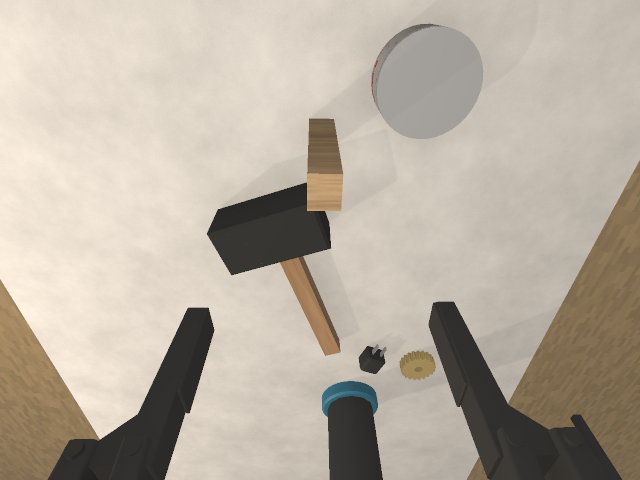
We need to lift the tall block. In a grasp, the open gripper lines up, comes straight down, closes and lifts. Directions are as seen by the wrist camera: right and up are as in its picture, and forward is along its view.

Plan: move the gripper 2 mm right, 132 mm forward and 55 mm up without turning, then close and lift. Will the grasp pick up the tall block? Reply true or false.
false

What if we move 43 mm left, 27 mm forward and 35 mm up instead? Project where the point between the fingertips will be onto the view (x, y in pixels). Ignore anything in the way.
[229, 229]

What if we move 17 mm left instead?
[277, 316]
